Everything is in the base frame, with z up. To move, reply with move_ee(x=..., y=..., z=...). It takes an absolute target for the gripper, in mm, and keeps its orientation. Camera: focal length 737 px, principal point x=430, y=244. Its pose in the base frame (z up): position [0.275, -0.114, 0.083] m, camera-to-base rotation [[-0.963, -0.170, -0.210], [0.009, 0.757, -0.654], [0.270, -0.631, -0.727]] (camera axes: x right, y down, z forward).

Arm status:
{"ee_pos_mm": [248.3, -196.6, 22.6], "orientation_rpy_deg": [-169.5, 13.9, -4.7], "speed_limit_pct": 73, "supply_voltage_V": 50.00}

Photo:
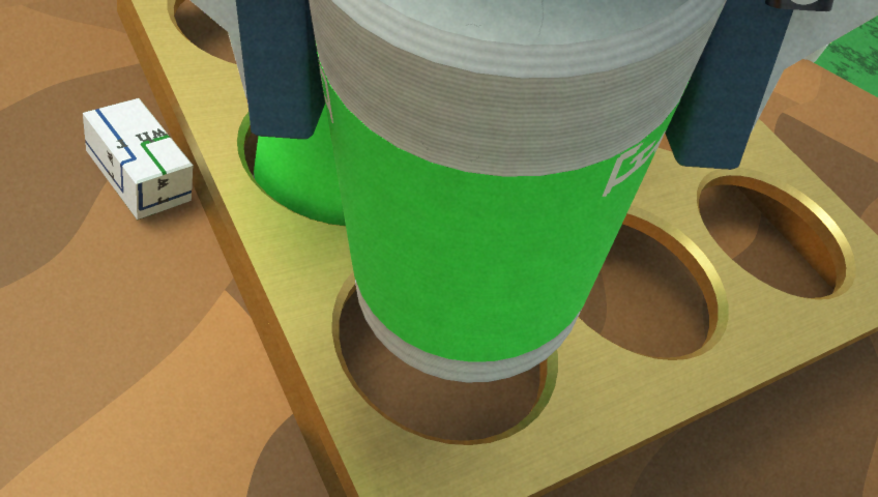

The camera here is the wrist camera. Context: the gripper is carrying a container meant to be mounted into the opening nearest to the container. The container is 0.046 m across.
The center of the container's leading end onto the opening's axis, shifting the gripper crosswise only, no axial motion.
move_ee(x=242.9, y=-204.2, z=22.6)

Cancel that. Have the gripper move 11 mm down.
move_ee(x=248.3, y=-196.6, z=11.6)

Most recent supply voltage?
50.00 V
